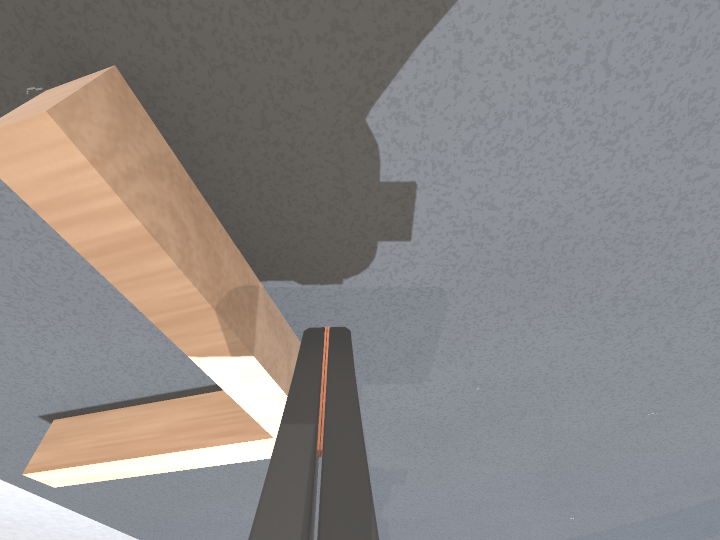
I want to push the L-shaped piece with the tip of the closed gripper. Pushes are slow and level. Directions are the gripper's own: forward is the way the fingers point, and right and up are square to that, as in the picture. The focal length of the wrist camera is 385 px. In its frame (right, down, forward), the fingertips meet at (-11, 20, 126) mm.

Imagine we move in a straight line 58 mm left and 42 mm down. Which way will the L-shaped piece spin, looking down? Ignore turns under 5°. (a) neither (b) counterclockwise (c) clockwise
a

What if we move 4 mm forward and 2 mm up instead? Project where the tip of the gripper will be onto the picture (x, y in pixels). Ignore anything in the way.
(327, 317)
